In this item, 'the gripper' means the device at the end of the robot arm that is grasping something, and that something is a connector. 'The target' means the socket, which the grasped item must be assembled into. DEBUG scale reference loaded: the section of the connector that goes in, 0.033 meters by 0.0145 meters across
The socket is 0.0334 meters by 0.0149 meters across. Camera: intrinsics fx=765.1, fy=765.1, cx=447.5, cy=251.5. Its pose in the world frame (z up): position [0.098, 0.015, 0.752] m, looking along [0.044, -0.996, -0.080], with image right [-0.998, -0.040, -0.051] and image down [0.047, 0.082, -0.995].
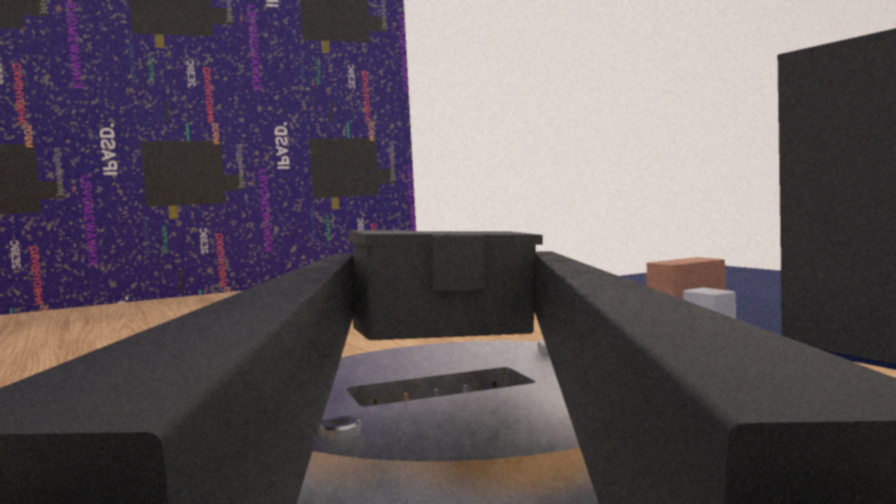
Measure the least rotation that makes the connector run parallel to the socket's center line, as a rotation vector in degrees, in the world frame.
[-1, 4, 0]

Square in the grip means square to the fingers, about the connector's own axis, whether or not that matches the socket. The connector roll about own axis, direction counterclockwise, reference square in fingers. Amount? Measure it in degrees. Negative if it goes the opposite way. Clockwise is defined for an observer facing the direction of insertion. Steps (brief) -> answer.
Across its lower end, its midline runs from (359, 334) to (521, 327)
Square in the fingers, that would run from (357, 329) to (527, 332)
So it's rolled about 18° counterclockwise
Answer: 18

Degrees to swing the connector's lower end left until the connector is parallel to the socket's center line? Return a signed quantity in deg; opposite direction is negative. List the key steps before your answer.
Lower end at (442, 330)
10 mm back along its center line: (443, 279)
If it were straight, that would be at (440, 279)
The difference has a component of 3.6 px right
At about 5.18 px/mm, that's 3.6 / 5.18 = 0.7 mm
Its tail end leans asin(0.7 / 10) = 4° that way, so its lower end points left
Answer: -4

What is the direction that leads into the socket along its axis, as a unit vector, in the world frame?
[0.00, 0.00, -1.00]

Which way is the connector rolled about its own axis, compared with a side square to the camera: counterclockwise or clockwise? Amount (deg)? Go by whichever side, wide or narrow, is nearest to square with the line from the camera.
18 deg counterclockwise

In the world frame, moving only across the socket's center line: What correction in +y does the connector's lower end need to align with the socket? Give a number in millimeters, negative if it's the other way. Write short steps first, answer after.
Move right ≈ -1.0 mm, along [-1.00, -0.06, 0.00]
Move away from the camera ≈ -6.1 mm, along [0.06, -1.00, 0.00]
y: -1.0 × -0.06 + -6.1 × -1.0 = 6.2 mm
Answer: 6.2

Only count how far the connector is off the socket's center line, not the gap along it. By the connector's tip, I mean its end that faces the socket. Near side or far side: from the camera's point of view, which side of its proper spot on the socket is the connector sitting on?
Far side

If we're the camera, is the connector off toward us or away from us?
away from us

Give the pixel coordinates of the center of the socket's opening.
(440, 385)

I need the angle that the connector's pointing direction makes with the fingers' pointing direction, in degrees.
97

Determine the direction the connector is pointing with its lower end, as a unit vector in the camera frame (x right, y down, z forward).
[-0.02, 1.00, 0.07]

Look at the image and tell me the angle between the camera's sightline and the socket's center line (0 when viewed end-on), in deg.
76

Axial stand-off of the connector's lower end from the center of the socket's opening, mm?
9.1 mm

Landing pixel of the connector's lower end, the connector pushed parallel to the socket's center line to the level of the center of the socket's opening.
(445, 376)
